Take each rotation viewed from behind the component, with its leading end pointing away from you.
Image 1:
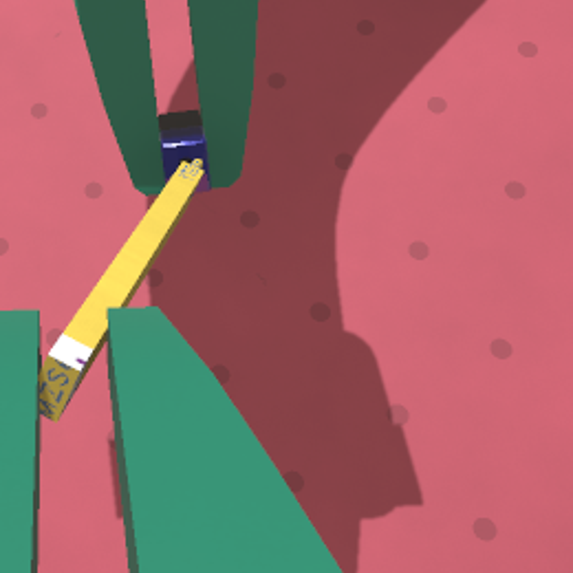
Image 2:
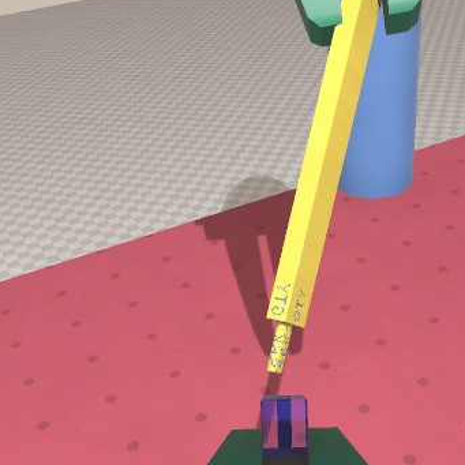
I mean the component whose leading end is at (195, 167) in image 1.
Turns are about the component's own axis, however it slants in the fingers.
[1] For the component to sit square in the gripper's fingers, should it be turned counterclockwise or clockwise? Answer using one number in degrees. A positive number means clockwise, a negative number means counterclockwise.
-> -22
